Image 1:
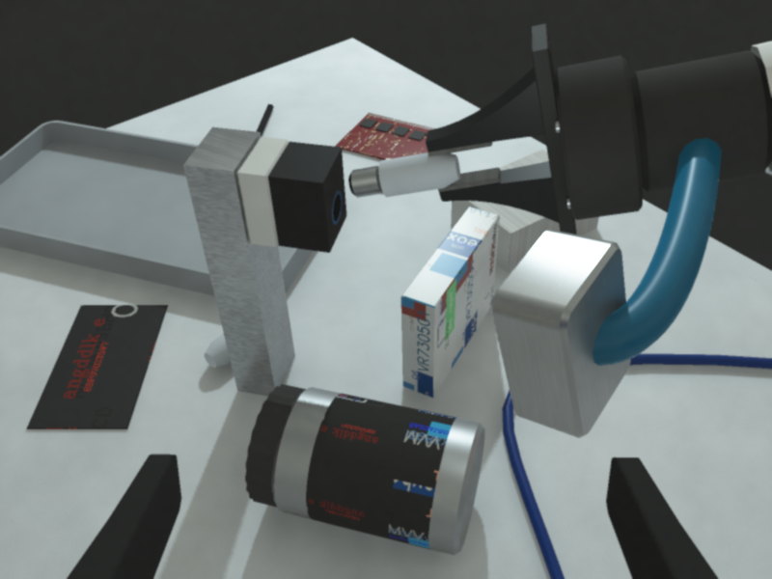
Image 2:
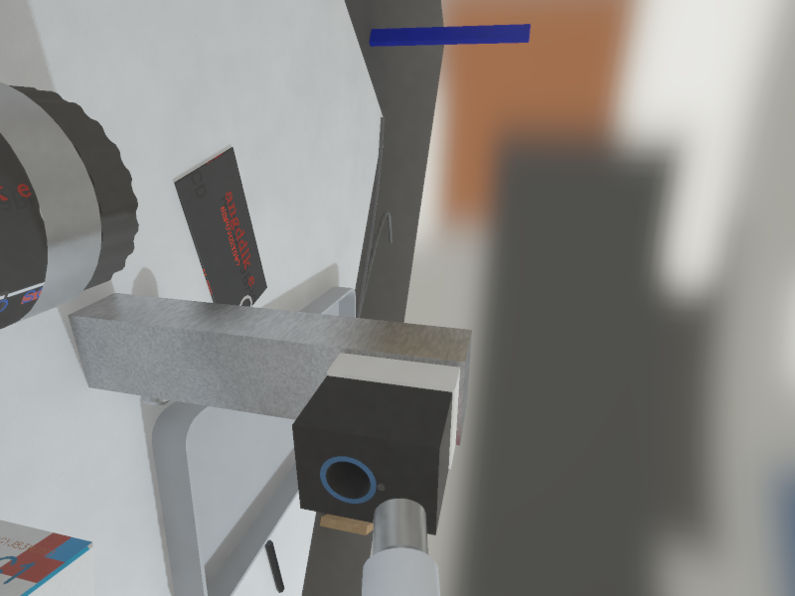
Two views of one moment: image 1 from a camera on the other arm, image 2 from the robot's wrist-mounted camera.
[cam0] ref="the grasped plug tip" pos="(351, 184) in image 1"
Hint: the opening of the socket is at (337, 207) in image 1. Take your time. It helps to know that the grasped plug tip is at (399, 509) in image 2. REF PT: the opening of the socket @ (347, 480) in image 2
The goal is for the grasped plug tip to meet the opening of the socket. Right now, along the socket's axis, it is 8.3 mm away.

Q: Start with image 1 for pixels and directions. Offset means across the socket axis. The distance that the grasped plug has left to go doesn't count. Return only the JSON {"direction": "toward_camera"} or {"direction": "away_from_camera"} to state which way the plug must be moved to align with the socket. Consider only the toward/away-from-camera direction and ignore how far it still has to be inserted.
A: {"direction": "away_from_camera"}
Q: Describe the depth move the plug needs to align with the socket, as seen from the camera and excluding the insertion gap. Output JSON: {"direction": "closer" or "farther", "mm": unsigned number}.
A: {"direction": "farther", "mm": 11.2}
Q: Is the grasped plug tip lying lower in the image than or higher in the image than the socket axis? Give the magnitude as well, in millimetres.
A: 10.4 mm higher
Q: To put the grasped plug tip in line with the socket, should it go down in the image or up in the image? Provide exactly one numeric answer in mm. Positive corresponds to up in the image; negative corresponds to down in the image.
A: -10.4
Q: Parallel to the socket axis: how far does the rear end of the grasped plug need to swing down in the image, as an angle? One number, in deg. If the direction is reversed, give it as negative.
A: 15
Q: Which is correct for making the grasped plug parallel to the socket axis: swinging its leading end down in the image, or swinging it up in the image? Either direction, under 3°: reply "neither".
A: Up
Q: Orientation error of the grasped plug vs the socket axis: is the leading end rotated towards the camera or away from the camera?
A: Away
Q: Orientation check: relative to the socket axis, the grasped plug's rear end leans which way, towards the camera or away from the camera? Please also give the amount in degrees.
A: 3° towards
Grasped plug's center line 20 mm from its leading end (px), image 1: (398, 176)
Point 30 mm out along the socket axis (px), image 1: (405, 216)
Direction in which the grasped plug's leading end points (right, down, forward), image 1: [-0.96, 0.12, 0.27]
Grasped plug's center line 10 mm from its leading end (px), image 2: (400, 551)
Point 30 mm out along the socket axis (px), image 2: (296, 592)
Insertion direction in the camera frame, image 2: [0.23, -0.37, 0.90]
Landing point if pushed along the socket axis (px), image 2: (407, 482)
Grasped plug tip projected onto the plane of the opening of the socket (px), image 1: (332, 182)
